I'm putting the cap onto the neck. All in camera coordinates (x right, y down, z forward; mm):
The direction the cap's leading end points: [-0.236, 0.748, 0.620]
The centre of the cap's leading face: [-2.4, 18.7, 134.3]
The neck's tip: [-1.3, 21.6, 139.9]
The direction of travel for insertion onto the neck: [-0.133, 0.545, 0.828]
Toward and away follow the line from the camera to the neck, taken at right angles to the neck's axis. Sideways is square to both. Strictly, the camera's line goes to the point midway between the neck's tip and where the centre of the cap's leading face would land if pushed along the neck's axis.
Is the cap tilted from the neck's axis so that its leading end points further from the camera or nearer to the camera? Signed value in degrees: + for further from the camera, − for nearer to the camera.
-18

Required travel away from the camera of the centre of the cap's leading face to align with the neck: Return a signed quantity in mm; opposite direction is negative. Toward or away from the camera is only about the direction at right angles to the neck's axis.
1

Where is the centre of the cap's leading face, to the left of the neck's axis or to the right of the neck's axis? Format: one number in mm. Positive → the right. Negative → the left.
-2

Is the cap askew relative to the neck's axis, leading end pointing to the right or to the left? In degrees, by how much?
2° left
